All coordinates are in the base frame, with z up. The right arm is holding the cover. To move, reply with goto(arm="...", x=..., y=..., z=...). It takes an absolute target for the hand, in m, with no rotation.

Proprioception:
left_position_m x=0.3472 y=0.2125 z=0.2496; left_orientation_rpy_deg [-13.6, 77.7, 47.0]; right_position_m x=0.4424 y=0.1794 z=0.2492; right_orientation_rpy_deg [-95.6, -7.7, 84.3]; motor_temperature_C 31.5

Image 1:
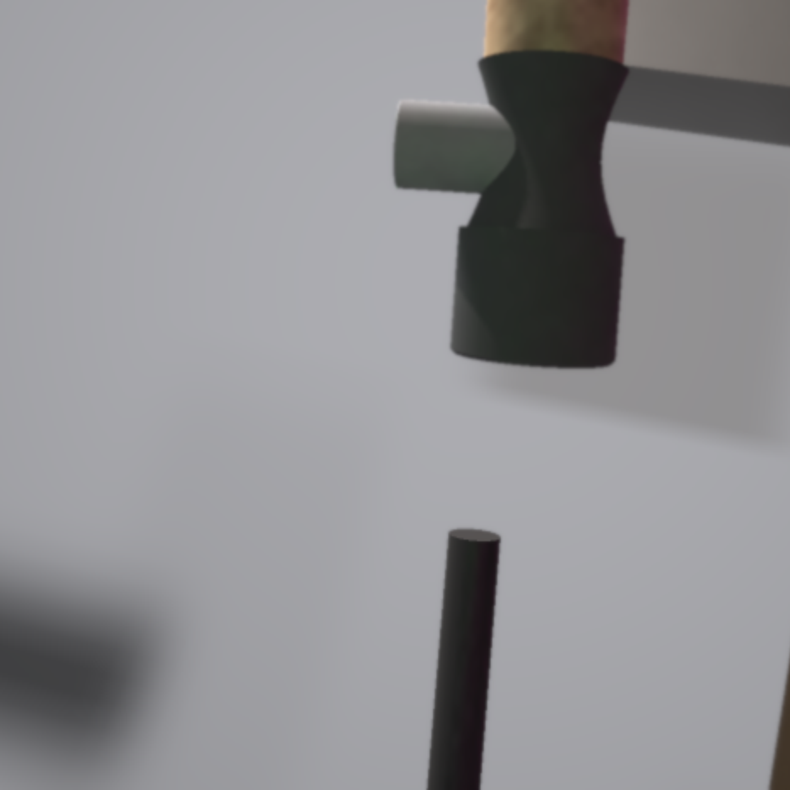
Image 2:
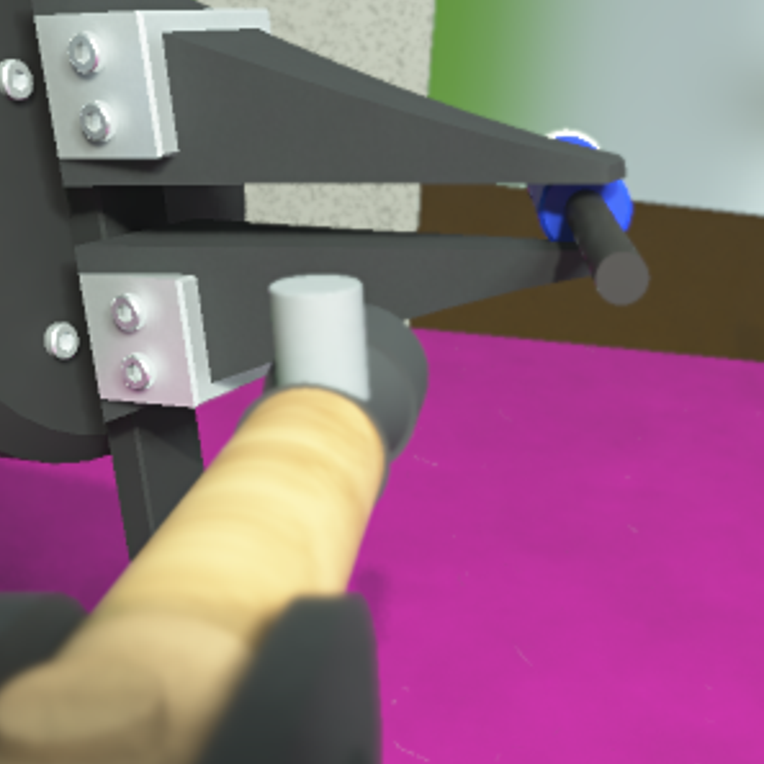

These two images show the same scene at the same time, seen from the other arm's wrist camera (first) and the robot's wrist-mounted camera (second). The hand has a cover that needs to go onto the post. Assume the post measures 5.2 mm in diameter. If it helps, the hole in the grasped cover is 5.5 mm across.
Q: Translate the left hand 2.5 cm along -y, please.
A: goto(arm="left", x=0.3472, y=0.1875, z=0.2496)
